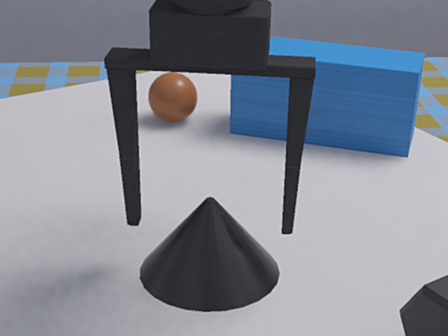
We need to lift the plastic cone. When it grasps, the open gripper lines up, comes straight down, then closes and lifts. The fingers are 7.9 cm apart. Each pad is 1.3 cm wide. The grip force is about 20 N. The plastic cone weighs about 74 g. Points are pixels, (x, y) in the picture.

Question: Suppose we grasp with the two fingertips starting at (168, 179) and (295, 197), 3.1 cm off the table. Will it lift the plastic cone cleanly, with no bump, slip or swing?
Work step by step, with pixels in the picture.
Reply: Way in: clear.
Between the pads: nothing. They close 2.4 cm to the side of it.
Answer: No.
